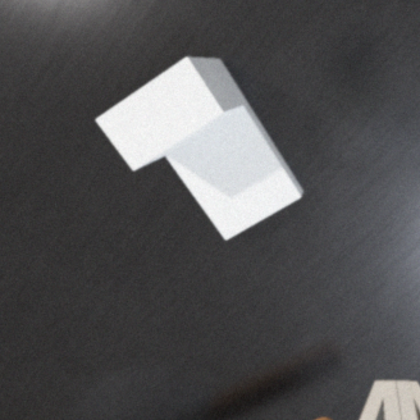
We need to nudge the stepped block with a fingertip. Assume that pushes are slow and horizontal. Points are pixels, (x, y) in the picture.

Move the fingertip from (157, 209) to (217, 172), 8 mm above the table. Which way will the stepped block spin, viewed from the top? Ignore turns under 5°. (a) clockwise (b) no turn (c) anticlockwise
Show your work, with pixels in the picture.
In the picture, it goes mostly right.
The center of mass is at (200, 134). Projected to the push's height, it's at (207, 131).
The push's line passes below the center of mass.
Pushing right, below the center of mass, turns it counterclockwise.
Answer: c
